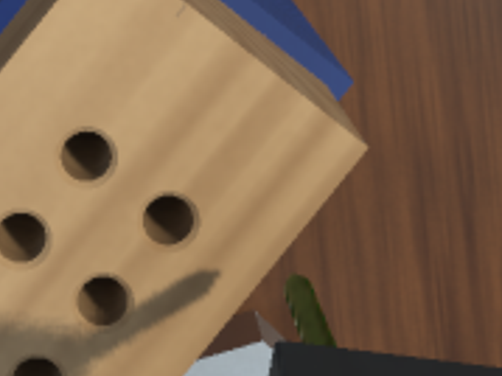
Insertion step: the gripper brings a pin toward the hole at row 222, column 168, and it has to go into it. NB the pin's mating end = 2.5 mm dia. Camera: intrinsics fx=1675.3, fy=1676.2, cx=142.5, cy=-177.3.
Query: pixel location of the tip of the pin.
(292, 275)

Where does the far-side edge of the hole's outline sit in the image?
(175, 246)

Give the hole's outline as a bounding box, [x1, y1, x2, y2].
[143, 197, 193, 247]

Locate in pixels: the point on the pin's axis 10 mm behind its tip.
(307, 314)

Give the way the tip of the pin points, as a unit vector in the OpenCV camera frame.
[-0.04, -0.06, 1.00]

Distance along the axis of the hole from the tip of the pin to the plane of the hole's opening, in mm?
11.1 mm

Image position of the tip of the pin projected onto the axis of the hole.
(175, 259)

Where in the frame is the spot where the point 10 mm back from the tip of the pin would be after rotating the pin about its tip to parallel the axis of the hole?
(307, 314)

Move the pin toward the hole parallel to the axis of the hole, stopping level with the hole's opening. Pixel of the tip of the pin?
(277, 236)

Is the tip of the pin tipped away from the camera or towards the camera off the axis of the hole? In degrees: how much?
0.0 degrees

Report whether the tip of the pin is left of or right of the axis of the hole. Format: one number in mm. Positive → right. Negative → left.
9.7

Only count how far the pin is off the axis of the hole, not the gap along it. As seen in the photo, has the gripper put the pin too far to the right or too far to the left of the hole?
It has put it too far to the right.

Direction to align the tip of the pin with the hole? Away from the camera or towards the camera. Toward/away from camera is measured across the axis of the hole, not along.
towards

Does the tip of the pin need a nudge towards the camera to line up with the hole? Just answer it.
yes
